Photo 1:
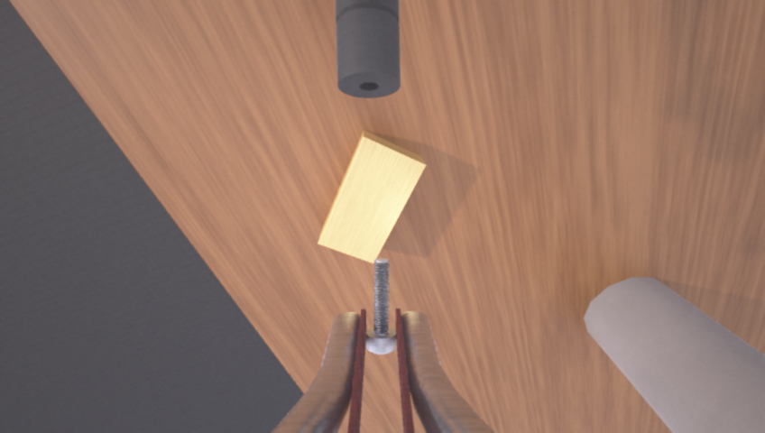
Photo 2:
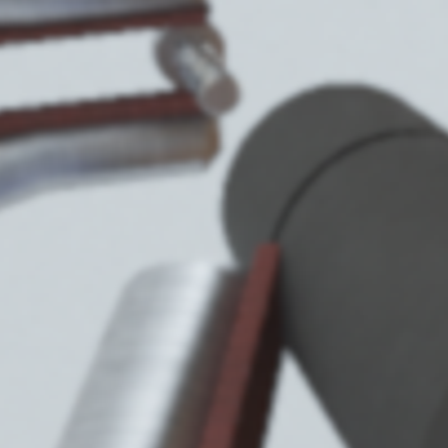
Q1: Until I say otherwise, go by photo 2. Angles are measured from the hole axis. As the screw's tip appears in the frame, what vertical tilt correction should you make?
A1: Tip tilted up
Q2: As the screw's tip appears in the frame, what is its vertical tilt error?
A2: Tip tilted down
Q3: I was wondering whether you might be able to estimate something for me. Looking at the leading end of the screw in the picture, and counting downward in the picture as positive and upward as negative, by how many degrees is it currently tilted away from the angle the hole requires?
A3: +2°
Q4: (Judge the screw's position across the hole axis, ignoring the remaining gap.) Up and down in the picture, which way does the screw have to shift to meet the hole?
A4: Up
